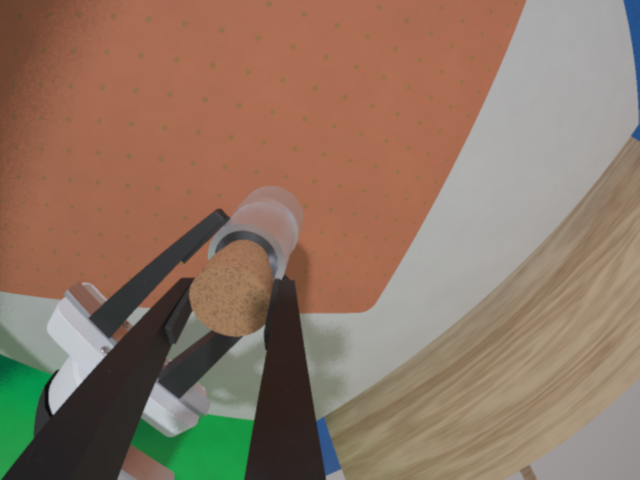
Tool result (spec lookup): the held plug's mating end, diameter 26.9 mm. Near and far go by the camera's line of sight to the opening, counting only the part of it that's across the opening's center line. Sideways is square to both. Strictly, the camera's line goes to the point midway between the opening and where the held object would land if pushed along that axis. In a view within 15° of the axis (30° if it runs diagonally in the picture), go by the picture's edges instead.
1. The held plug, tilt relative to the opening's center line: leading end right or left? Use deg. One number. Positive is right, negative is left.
-4

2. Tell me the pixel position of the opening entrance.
(245, 261)

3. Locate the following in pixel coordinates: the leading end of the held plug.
(245, 262)

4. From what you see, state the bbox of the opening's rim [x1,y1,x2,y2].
[214, 230, 277, 290]

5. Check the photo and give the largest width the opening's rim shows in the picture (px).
66 px

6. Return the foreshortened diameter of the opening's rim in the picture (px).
57 px

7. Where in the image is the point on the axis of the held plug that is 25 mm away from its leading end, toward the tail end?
(232, 295)

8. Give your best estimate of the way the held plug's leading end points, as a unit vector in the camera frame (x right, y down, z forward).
[0.00, -0.41, 0.91]

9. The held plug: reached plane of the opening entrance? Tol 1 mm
yes

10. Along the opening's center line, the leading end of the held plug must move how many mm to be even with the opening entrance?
0.8 mm

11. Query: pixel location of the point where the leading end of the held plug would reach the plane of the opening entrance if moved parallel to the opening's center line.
(245, 261)

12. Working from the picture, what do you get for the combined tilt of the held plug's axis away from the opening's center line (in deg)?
4°
